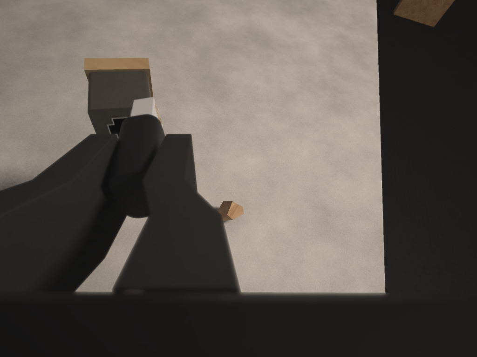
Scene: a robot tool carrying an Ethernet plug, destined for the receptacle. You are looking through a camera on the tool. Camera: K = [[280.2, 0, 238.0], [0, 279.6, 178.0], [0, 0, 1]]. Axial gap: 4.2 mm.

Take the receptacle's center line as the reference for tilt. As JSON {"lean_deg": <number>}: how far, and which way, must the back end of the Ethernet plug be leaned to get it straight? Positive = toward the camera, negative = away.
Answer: {"lean_deg": -16}
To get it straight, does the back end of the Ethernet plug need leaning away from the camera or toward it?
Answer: Away from the camera
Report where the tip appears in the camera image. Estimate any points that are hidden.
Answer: [149, 113]
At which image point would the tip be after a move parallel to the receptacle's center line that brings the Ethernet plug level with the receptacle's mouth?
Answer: [148, 104]
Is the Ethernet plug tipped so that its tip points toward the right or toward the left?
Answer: Its tip points toward the right.
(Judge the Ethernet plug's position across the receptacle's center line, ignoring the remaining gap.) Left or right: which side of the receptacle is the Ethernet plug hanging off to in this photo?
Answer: right
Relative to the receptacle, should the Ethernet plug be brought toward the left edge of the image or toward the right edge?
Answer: It should be brought toward the left edge.
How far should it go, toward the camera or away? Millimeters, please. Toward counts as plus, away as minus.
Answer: -12.8 mm
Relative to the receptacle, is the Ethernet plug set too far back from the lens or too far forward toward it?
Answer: Too far forward toward the lens, 12.8 mm.
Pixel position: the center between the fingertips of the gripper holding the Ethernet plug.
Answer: [148, 171]
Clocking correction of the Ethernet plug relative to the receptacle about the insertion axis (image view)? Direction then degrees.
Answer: CW 11 deg
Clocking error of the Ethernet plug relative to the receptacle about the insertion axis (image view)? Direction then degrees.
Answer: CCW 11 deg
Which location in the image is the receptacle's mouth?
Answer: [125, 128]
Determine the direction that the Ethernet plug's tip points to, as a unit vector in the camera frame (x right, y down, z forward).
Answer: [-0.17, -0.67, 0.72]
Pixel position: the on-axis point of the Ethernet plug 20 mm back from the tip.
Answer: [145, 146]
